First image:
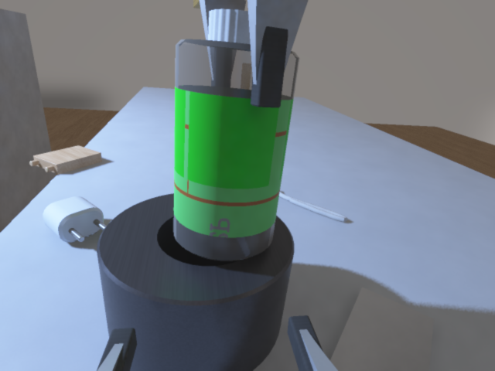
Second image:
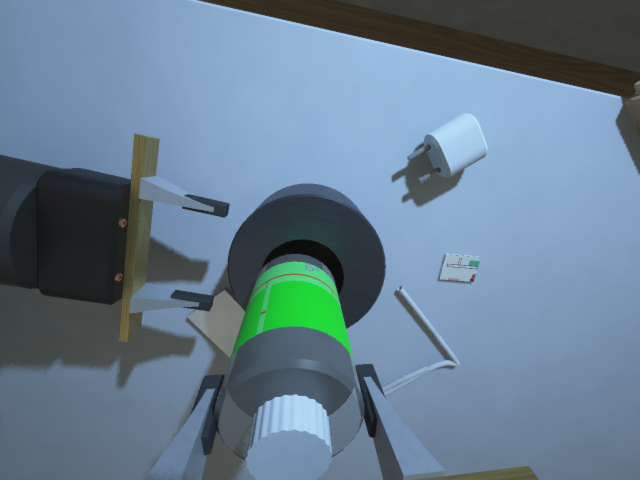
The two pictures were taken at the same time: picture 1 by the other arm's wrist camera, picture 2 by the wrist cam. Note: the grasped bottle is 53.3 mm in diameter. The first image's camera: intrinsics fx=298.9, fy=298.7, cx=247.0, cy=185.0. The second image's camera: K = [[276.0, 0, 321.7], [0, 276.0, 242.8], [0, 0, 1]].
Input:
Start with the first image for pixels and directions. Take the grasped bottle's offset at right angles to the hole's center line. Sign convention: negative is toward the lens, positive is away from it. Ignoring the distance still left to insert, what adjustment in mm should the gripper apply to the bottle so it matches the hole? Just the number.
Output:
2.4
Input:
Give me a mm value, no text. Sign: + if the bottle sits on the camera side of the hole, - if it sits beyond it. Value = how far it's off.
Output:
2.4
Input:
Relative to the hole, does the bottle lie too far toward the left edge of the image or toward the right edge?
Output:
It lies too far toward the right edge.
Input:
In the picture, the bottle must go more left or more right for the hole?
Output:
More left
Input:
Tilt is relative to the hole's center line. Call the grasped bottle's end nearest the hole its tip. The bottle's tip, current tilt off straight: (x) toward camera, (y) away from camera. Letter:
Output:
x
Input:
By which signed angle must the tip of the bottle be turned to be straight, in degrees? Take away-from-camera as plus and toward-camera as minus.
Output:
+3°
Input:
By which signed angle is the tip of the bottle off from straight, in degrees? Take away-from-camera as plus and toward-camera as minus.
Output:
-3°
